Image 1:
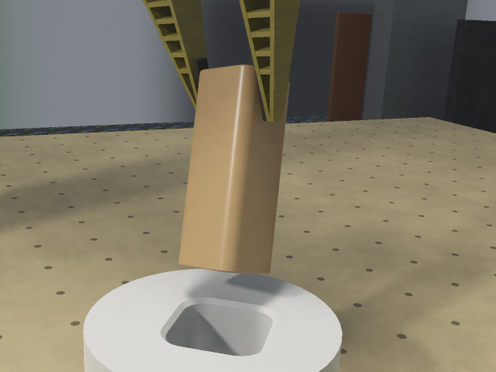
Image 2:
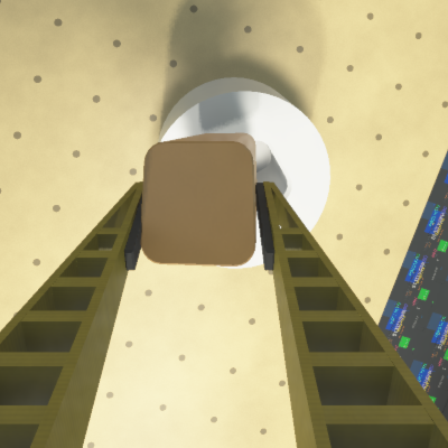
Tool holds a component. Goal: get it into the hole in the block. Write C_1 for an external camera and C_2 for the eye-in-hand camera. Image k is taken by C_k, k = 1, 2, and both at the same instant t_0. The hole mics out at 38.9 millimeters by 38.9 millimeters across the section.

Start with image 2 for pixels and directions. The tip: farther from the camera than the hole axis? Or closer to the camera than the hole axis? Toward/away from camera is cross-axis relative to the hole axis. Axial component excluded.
closer
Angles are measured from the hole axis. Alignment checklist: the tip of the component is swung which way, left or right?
right
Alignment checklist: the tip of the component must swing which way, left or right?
left
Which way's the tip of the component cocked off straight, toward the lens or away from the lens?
Away
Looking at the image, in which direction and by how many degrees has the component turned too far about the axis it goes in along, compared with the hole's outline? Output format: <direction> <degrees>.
clockwise 28
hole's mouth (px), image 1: [220, 324]
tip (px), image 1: [224, 269]
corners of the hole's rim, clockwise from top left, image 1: [190, 296], [276, 309], [257, 356], [158, 339]
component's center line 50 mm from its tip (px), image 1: [236, 155]
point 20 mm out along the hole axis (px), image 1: [222, 278]
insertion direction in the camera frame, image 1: [-0.05, 0.96, 0.29]
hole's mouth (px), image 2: [249, 181]
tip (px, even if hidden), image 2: [225, 164]
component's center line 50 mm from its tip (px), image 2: [213, 180]
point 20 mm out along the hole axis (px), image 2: [256, 199]
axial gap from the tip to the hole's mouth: 14.2 mm
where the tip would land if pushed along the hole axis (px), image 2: [223, 153]
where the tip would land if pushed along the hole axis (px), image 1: [223, 299]
